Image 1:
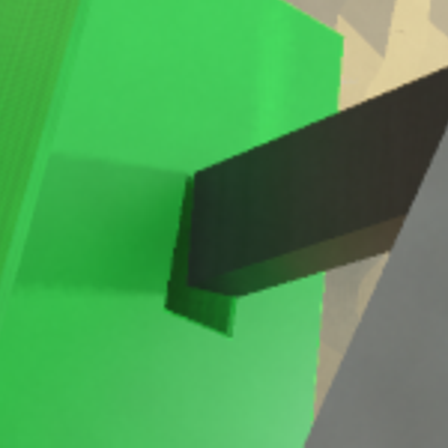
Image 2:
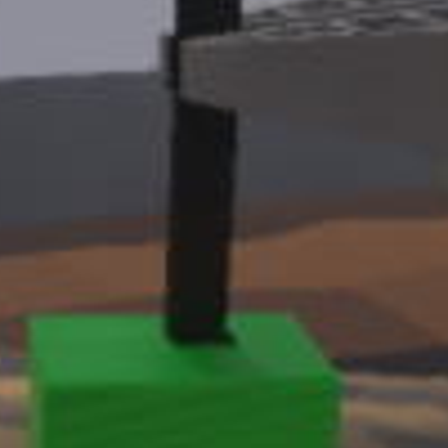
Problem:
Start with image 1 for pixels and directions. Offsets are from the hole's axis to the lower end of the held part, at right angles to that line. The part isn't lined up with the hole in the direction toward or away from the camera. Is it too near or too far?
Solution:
Too far

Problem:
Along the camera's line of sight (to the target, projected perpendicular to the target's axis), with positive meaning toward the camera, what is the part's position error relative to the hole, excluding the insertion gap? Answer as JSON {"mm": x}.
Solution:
{"mm": -1.1}

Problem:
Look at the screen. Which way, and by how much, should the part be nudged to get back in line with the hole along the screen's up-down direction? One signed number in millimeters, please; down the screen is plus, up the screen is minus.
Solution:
+1.6 mm

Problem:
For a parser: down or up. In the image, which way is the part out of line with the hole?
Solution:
up

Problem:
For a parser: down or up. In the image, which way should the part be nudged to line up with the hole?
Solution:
down

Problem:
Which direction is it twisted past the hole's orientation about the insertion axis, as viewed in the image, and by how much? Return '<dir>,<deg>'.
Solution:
counterclockwise,7

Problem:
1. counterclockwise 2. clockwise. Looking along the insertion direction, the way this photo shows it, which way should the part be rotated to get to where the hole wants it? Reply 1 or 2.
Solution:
2

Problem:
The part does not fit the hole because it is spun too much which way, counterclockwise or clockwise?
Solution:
counterclockwise
